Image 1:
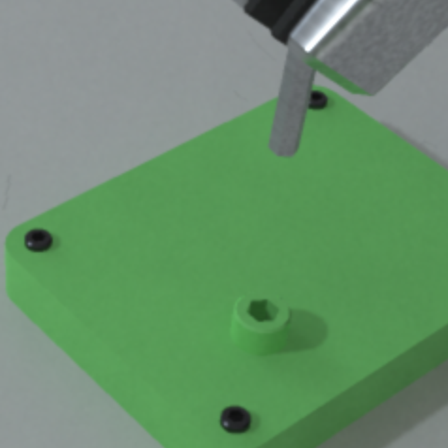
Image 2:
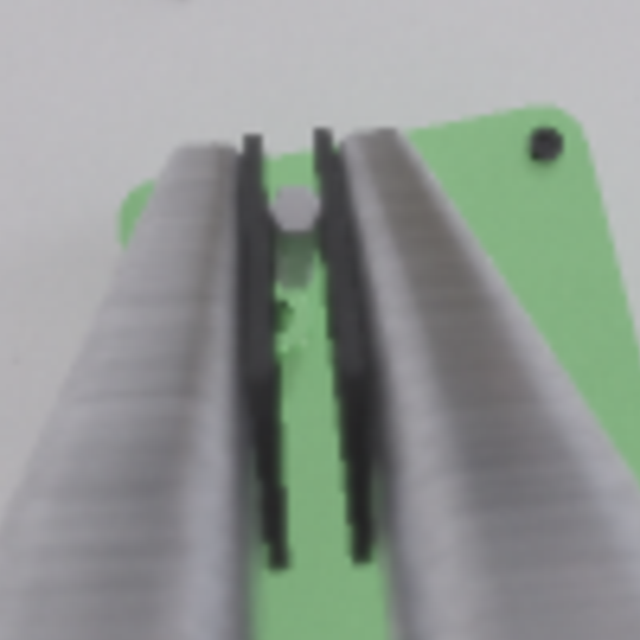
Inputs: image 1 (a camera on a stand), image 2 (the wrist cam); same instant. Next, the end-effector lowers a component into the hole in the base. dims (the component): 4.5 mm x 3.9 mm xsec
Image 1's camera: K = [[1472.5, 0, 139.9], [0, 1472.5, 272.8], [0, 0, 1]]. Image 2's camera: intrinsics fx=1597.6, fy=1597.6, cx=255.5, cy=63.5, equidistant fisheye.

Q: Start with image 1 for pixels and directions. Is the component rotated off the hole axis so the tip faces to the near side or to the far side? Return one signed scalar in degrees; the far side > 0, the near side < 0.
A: -3

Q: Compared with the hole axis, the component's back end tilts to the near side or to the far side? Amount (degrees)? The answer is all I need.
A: 3° to the far side

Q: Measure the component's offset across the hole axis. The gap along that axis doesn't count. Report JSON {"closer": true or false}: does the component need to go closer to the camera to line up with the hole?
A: {"closer": true}
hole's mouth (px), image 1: x=262, y=310
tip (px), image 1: x=282, y=149
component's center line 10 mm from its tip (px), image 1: x=295, y=91
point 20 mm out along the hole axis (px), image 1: x=278, y=214
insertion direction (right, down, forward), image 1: [-0.05, 0.72, 0.70]
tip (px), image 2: x=293, y=272
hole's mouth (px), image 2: x=272, y=315
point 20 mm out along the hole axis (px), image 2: x=267, y=280
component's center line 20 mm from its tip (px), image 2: x=294, y=239
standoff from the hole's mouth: 30 mm
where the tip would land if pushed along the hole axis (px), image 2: x=296, y=326
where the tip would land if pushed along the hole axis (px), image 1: x=260, y=296

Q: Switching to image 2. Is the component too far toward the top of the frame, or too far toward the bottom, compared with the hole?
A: Too far toward the bottom

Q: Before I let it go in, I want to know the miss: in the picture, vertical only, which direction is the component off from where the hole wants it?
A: Down
